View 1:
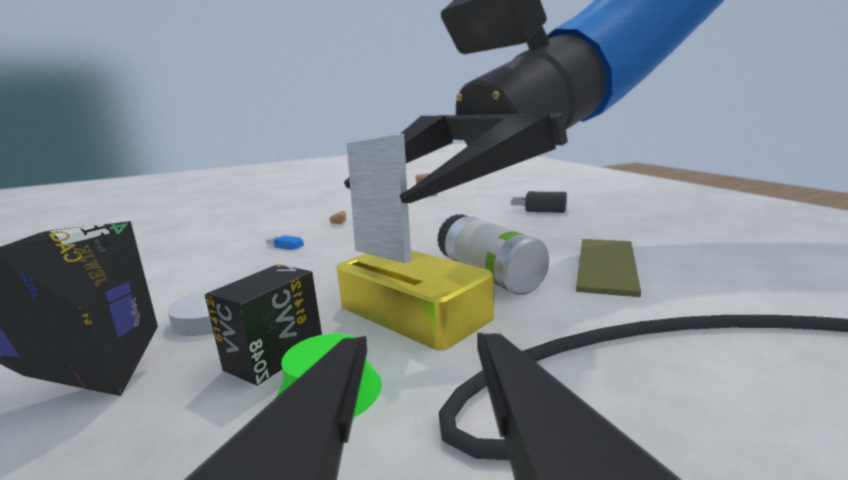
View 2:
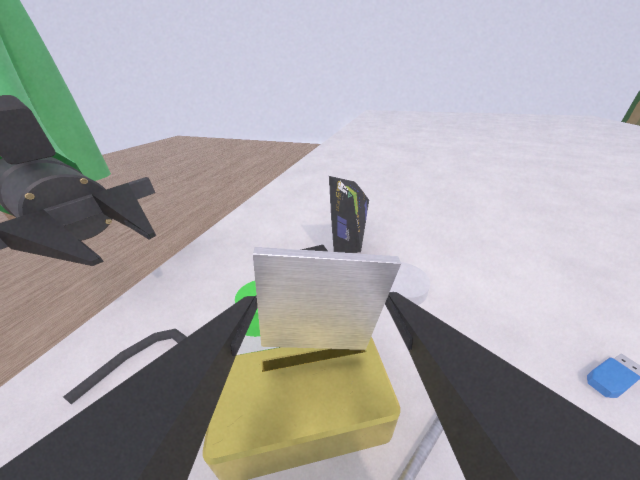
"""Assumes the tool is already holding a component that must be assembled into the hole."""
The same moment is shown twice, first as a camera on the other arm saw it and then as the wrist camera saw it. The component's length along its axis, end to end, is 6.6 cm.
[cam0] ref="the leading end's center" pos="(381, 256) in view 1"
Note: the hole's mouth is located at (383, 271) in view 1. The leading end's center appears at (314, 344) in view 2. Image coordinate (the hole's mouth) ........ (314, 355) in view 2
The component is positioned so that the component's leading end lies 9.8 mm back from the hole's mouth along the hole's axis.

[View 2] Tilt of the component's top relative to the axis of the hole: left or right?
Right

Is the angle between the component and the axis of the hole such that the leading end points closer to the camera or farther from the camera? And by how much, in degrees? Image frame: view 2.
Farther, 6 degrees

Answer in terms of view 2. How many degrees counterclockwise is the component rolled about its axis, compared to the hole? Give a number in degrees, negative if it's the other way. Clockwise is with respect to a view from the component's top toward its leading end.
-9
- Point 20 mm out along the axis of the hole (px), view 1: (380, 239)
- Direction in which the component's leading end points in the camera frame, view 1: [0.05, 0.99, 0.16]
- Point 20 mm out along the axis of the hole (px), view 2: (313, 333)
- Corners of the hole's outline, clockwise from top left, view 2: (262, 360), (362, 342), (365, 351), (262, 371)
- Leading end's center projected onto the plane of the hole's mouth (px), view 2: (315, 355)
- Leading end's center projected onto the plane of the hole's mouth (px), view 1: (382, 271)

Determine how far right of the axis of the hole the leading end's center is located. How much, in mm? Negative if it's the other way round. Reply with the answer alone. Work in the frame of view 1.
-0.5

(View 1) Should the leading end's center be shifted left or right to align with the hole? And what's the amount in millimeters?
Right, 0.5 mm
